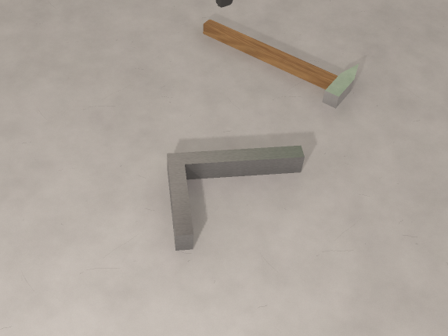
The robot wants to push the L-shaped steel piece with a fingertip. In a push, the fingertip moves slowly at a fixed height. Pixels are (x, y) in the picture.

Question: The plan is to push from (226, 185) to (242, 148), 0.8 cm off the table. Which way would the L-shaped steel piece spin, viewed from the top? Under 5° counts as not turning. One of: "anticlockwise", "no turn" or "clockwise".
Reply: anticlockwise
